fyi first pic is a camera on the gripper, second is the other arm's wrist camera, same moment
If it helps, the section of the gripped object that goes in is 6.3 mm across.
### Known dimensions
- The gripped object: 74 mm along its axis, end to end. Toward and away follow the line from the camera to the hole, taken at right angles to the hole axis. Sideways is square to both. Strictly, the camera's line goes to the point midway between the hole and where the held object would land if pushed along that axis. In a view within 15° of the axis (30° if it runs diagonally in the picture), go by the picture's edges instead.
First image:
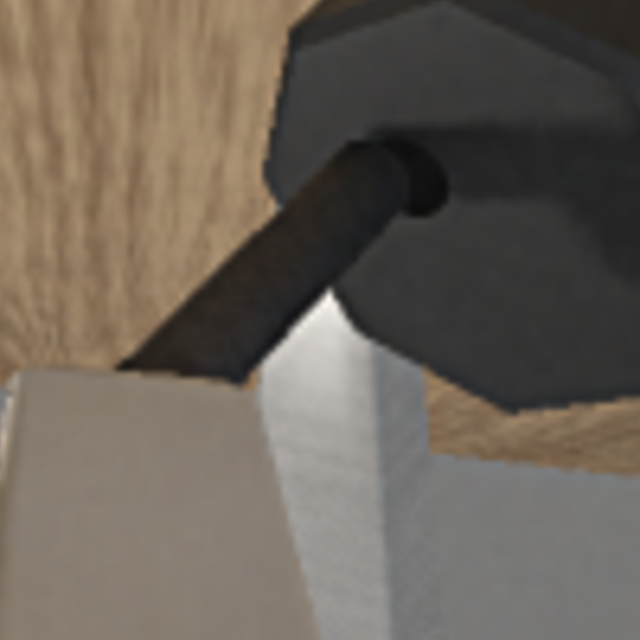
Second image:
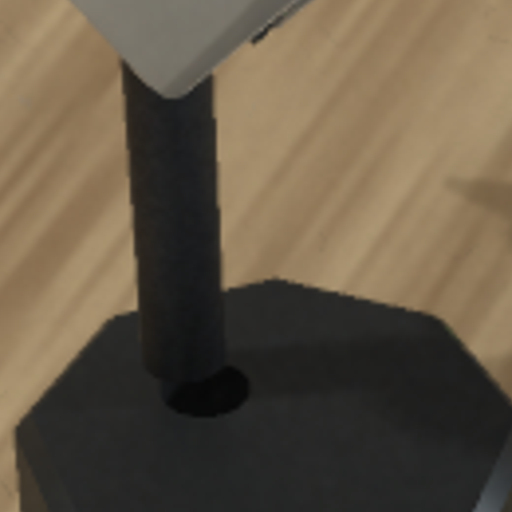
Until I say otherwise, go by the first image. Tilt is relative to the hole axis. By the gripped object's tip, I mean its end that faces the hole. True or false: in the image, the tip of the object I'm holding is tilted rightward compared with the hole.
True
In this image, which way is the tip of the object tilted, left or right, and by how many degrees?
Right, 2 degrees
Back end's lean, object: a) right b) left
b
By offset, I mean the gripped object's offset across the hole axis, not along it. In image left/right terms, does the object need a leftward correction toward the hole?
No
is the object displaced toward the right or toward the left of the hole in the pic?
toward the left
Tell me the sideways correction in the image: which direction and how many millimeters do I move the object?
Right, 2 mm
